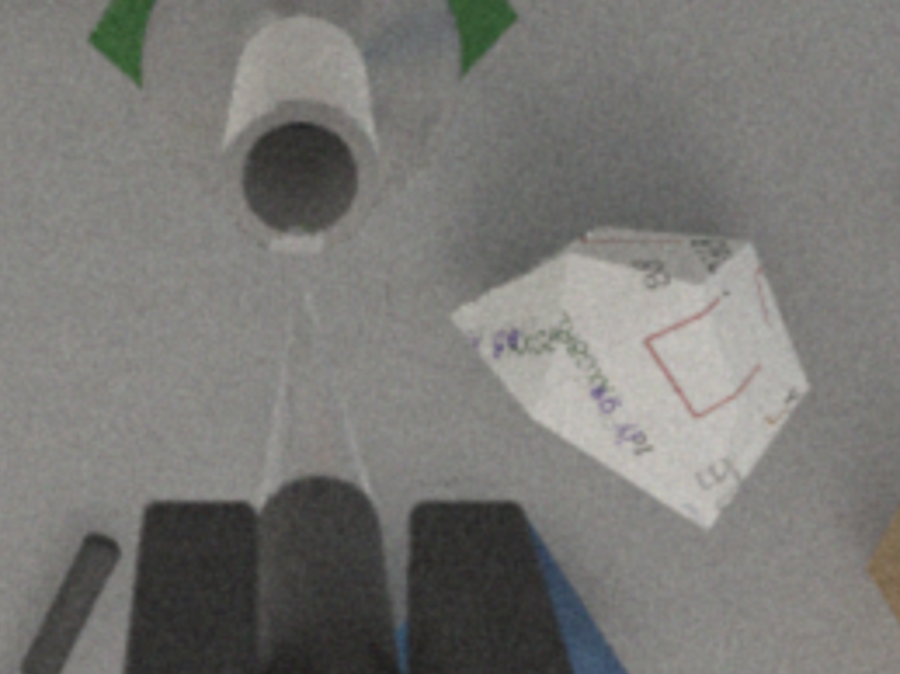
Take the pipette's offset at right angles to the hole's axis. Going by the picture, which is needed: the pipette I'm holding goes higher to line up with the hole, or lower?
higher
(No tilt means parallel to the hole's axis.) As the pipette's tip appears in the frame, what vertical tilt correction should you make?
Tip tilted down
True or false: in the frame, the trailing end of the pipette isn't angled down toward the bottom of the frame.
False
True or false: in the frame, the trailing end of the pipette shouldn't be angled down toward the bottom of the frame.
True
